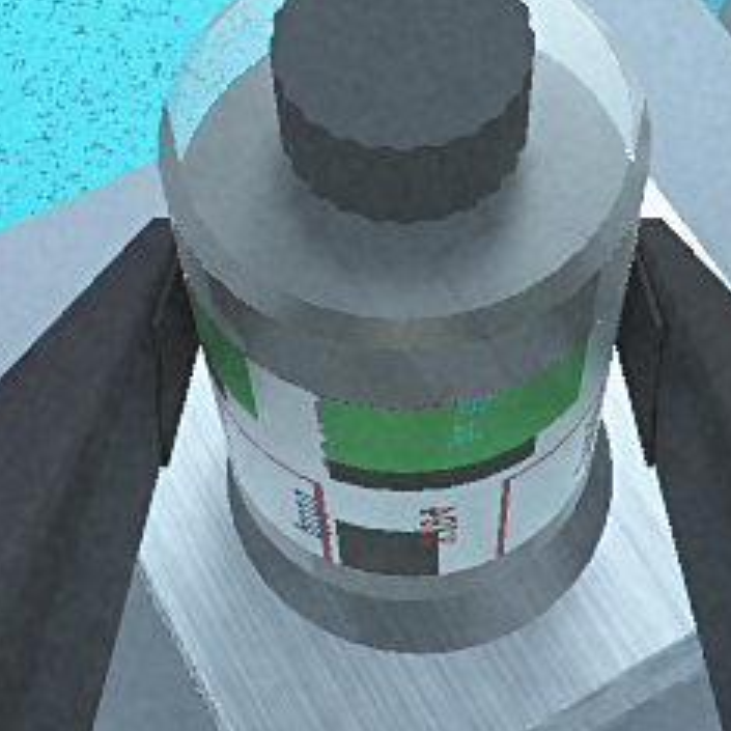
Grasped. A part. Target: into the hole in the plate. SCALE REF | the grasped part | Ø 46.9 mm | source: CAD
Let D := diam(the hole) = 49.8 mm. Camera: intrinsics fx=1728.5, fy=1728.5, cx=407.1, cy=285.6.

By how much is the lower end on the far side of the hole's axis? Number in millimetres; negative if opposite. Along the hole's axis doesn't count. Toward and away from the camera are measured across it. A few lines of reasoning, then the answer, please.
Lower end at (411, 432), hole at (419, 465)
Gap along the axis ≈ 1.3 mm
Pushed straight in, it lands at (411, 436)
Its miss has a component of 29.7 px farther from the camera
Scale that way ≈ 7.09 px/mm
Offset = 29.7 / 7.09 = 4.2 mm
Answer: 4.2
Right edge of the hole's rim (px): (612, 467)
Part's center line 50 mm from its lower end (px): (406, 231)
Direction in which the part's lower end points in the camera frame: [0.01, 0.49, 0.87]
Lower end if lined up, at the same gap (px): (419, 461)
